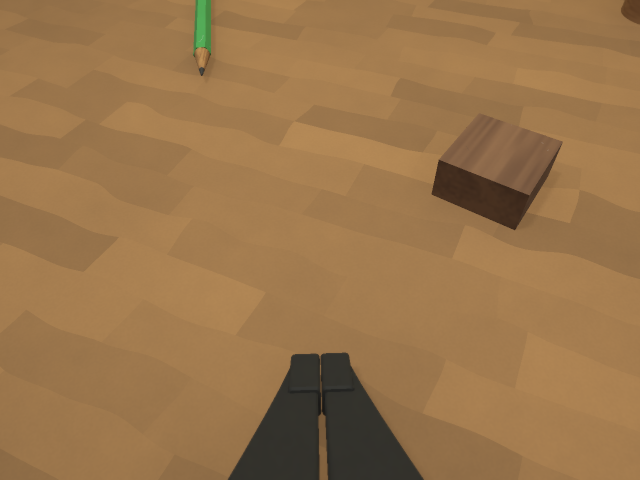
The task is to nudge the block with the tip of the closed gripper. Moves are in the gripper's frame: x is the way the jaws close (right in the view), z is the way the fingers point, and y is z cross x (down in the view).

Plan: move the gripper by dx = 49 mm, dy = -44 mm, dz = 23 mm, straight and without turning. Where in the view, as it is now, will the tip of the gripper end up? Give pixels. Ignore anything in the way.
[489, 175]

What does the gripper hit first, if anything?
Nothing

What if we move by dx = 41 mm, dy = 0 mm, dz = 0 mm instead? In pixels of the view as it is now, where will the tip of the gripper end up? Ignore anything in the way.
[482, 362]
